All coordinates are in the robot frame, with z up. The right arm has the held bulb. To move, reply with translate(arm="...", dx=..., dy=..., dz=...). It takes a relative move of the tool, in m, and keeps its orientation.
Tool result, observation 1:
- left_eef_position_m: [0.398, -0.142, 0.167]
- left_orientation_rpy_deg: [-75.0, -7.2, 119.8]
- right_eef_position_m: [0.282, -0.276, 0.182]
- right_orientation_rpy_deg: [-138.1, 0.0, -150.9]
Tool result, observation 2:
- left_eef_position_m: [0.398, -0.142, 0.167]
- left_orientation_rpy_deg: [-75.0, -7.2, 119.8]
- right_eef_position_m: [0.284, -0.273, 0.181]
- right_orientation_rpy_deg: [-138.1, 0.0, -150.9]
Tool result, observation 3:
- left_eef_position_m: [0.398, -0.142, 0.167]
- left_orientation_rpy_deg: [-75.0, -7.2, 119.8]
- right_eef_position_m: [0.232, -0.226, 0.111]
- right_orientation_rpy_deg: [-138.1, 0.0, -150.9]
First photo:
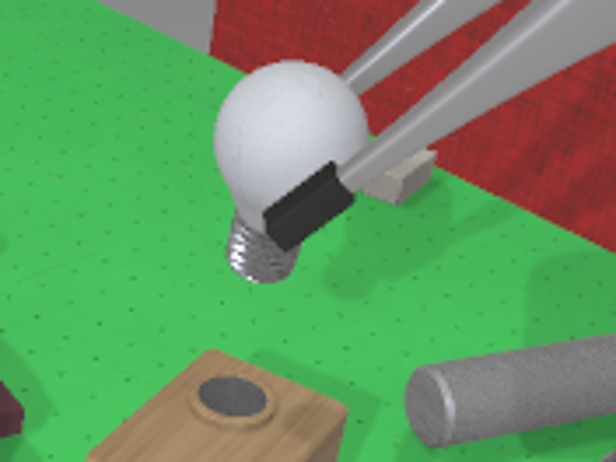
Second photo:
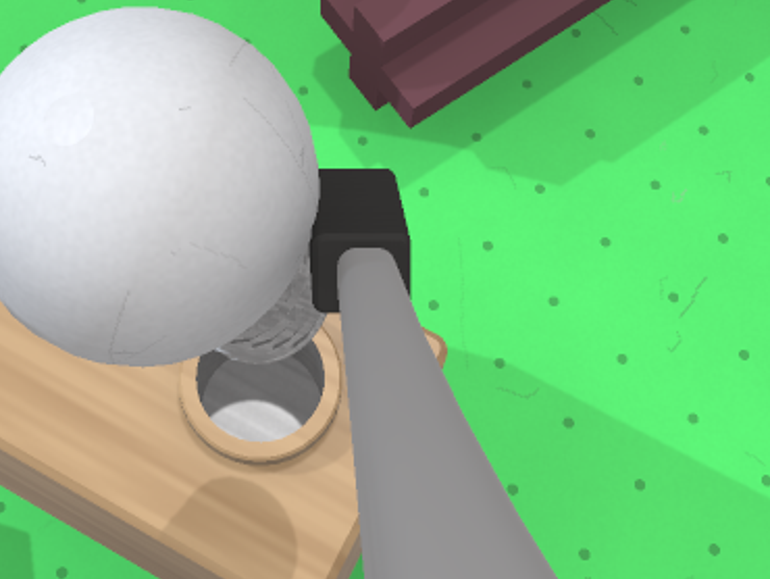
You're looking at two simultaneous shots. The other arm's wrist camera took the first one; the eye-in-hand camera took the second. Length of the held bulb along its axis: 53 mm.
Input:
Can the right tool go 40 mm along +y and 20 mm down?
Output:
translate(arm="right", dx=0.000, dy=0.040, dz=-0.020)
